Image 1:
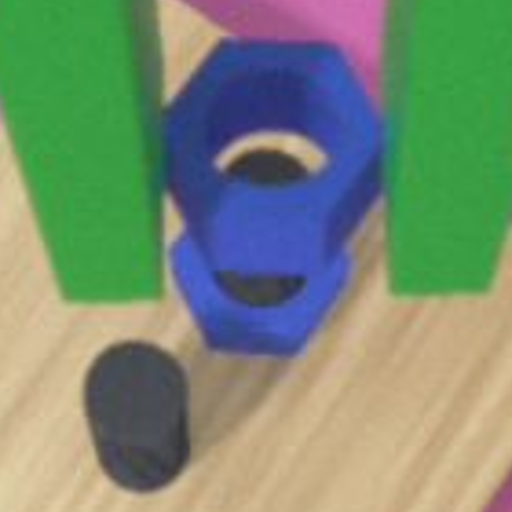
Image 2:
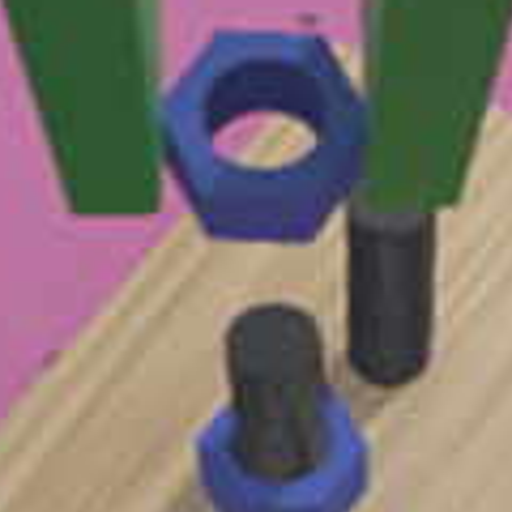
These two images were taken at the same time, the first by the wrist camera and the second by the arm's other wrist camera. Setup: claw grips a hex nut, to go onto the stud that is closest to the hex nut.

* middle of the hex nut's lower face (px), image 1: (272, 188)
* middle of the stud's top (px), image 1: (266, 198)
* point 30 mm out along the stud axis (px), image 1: (285, 23)
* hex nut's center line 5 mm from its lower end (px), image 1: (271, 144)
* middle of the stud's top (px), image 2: (272, 337)
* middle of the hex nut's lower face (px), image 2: (264, 165)
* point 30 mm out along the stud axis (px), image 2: (248, 28)
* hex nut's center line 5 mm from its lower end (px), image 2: (264, 126)
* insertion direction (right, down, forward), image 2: [0.08, 0.50, 0.87]
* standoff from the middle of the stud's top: 14 mm
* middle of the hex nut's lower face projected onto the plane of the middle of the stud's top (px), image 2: (274, 296)
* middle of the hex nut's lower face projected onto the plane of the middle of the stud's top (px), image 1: (264, 254)
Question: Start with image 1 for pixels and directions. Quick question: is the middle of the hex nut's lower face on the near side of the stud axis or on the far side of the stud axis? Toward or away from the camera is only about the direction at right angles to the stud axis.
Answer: near side
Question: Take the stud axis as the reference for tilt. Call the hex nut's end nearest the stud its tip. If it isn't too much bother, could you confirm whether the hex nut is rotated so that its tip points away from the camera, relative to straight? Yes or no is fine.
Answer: No
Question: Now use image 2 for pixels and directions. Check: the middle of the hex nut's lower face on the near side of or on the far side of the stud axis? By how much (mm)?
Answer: far side, 4 mm
